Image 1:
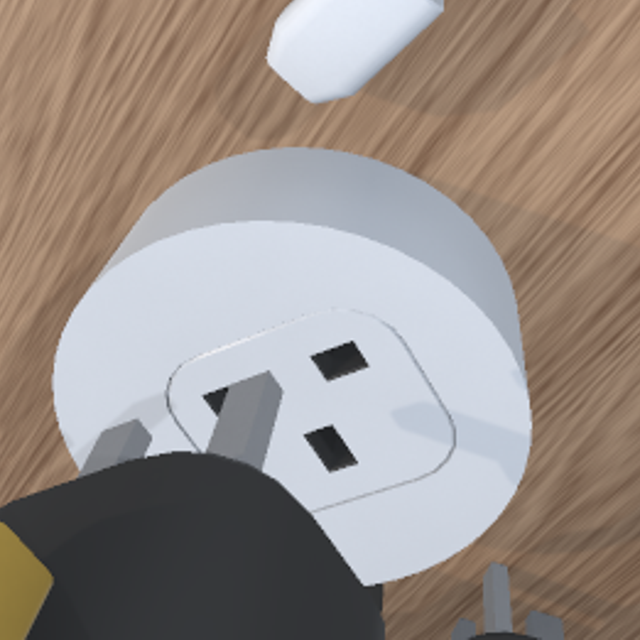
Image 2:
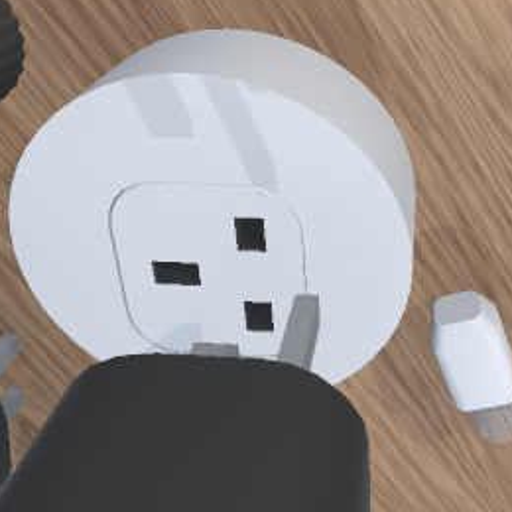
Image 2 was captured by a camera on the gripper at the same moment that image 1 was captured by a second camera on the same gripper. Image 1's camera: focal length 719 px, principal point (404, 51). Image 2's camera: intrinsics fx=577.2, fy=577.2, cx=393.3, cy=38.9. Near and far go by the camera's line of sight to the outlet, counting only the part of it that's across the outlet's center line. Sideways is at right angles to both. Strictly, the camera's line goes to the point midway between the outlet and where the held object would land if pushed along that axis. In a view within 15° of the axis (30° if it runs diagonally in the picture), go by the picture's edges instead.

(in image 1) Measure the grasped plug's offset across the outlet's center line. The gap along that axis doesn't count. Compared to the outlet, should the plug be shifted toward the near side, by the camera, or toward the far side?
Toward the far side, 11.1 mm.

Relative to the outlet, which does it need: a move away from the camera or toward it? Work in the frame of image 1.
away

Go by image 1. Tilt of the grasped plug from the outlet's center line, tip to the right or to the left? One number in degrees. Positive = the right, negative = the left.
0
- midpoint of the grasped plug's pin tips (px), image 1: (226, 454)
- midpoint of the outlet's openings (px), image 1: (310, 419)
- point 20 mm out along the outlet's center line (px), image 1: (286, 529)
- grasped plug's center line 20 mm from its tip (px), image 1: (178, 600)
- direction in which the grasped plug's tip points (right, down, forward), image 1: [0.06, -0.35, 0.94]
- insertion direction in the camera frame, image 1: [0.06, -0.35, 0.94]
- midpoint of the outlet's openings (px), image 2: (210, 275)
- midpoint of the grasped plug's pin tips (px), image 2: (259, 351)
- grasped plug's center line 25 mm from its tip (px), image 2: (209, 505)
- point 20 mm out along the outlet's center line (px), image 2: (171, 356)
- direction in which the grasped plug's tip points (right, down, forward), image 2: [0.06, -0.35, 0.94]
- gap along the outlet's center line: 19.2 mm
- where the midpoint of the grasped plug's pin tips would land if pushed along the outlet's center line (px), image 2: (284, 273)
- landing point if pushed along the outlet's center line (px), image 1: (259, 356)

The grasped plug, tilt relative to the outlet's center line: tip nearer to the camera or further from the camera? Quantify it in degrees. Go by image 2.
0°
